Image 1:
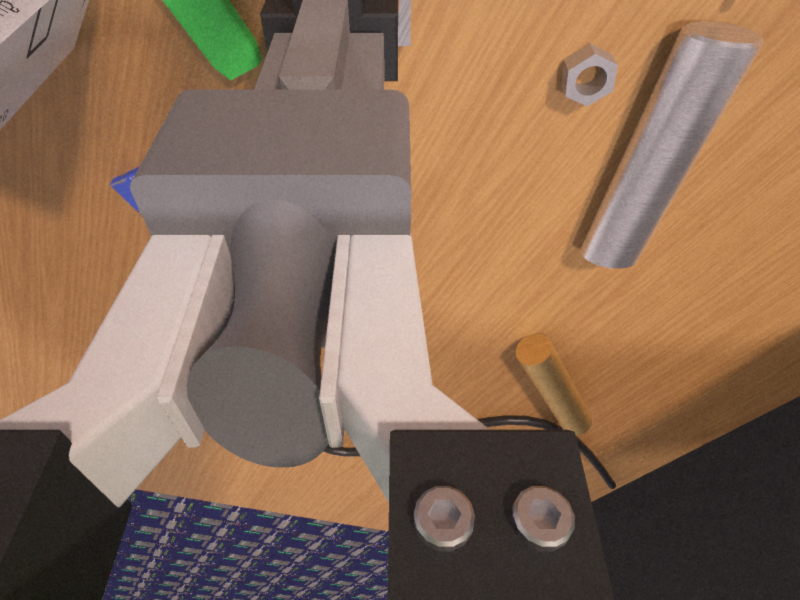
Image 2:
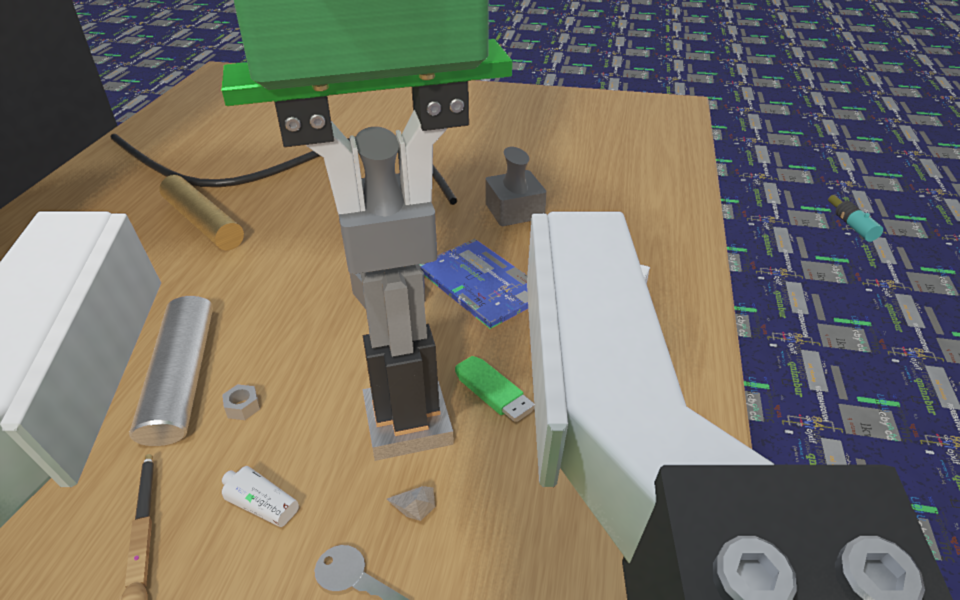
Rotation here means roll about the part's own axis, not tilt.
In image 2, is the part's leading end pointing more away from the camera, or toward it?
away
